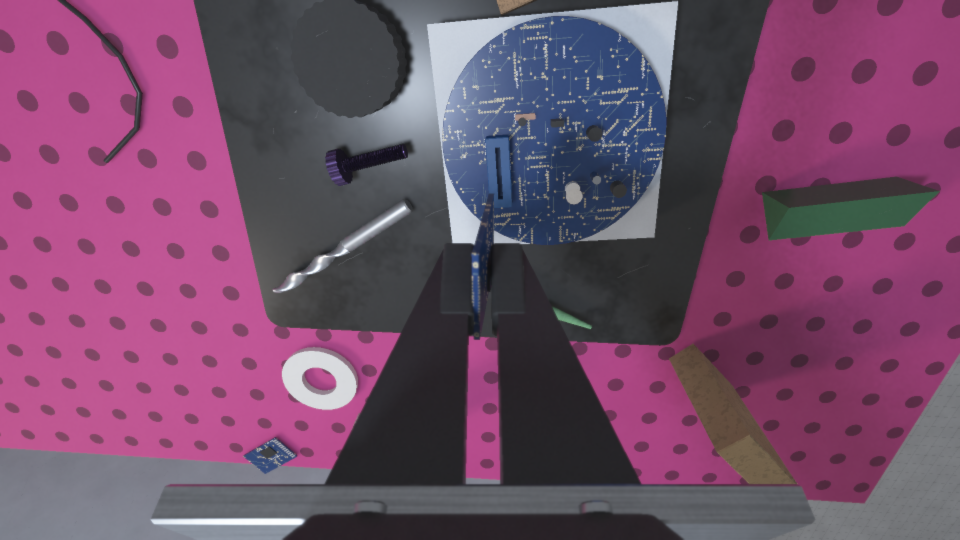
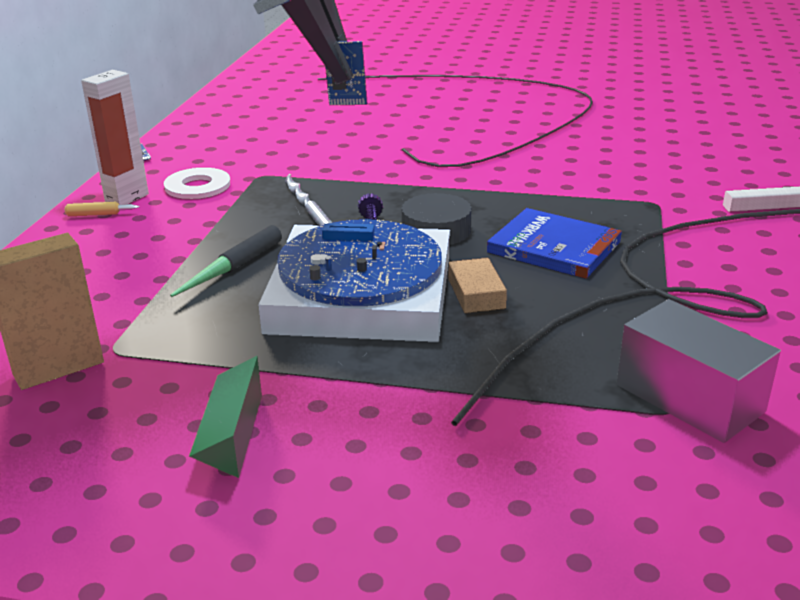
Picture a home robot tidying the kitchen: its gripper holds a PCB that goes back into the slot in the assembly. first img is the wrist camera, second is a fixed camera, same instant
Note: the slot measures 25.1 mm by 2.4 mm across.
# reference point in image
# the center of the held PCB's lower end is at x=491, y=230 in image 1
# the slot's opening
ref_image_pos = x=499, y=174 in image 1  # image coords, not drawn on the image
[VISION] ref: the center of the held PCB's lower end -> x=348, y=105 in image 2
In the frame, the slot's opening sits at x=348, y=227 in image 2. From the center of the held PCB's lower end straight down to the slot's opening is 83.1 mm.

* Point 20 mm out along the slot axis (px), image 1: x=498, y=185
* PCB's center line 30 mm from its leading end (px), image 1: x=480, y=281
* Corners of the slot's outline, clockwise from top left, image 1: x=494, y=147, x=500, y=147, x=503, y=199, x=498, y=199
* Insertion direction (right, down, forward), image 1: [0.05, -0.45, 0.89]
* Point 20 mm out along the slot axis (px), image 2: x=346, y=199
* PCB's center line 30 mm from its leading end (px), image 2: x=343, y=55
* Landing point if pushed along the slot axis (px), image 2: x=353, y=226
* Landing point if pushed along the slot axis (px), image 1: x=497, y=166
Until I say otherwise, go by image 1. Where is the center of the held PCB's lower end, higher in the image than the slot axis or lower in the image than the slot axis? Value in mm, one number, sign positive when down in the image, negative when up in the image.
-3.7
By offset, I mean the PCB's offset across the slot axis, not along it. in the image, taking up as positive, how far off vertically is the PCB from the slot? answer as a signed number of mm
+3.7 mm
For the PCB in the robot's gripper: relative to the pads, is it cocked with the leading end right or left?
Right
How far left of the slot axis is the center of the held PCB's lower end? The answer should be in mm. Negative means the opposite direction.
0.9
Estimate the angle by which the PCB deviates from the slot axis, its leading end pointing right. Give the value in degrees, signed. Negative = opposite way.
4
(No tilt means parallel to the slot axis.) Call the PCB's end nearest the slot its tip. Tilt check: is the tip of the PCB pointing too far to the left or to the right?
right
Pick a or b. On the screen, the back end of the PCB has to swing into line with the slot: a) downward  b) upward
b
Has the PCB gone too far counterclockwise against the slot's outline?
No
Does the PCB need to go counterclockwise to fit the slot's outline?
Yes
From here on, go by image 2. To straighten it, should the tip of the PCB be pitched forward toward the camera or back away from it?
The tip should be pitched back away from the camera.
